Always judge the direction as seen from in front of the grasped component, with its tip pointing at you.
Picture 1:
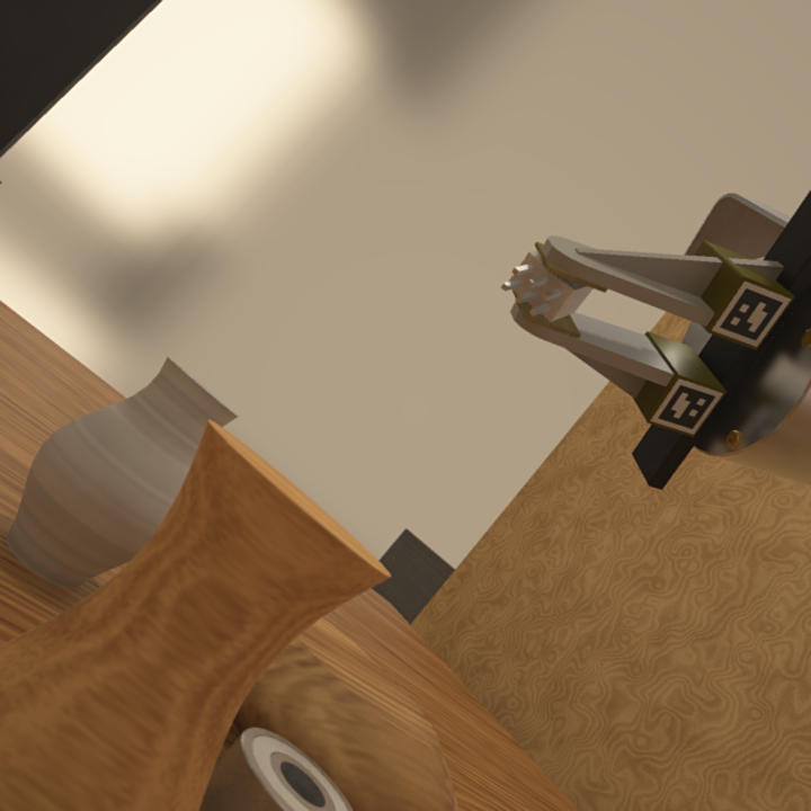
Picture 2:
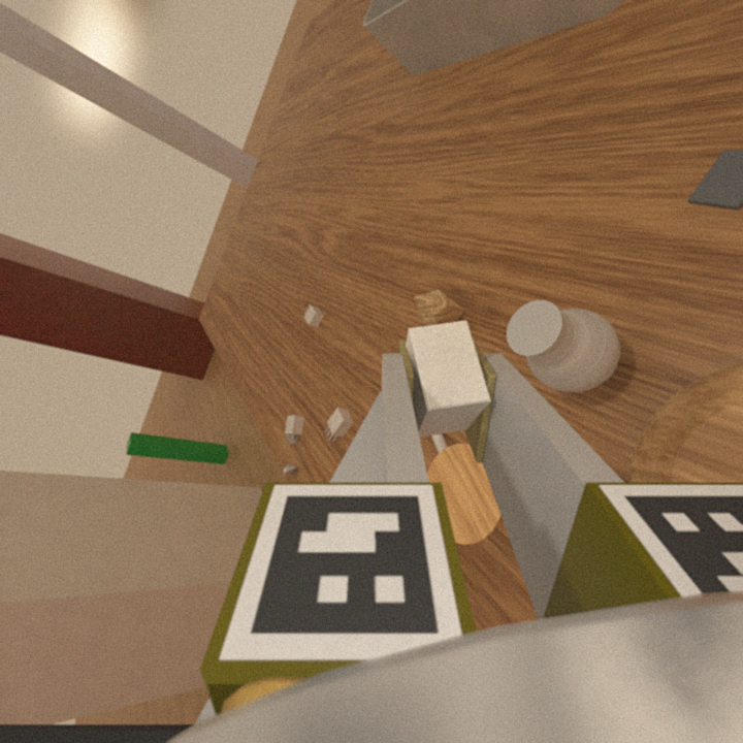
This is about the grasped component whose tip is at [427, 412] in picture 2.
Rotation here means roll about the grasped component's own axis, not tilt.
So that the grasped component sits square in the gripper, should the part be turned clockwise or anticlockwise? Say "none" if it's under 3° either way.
anticlockwise
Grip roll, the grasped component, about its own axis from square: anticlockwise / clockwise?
clockwise
